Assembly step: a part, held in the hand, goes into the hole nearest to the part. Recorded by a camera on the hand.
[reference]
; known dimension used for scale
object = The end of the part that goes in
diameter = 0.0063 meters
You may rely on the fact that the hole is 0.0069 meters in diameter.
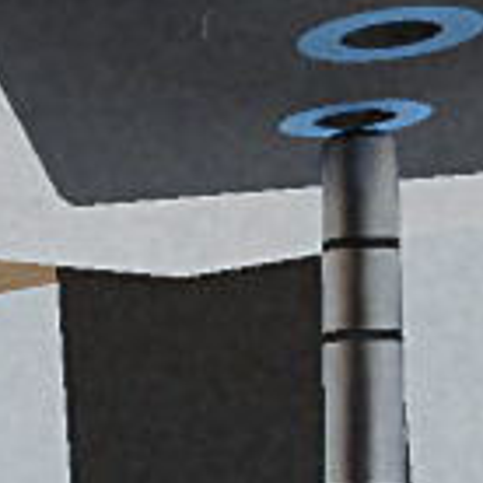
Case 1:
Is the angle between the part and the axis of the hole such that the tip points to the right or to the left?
right
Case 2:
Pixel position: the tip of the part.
(359, 133)
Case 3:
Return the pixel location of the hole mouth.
(354, 118)
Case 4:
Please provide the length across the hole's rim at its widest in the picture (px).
85
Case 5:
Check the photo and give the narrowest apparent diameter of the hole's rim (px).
18
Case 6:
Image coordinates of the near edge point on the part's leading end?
(358, 128)
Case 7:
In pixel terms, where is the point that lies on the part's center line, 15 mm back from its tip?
(362, 313)
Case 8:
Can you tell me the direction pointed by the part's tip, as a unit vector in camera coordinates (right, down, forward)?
[0.00, -1.00, 0.09]
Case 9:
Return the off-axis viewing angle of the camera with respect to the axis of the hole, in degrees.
78
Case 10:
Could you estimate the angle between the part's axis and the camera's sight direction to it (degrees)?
78
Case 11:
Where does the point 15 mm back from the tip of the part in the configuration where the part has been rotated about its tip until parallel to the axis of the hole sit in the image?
(374, 313)
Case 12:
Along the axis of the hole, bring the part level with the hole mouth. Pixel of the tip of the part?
(357, 118)
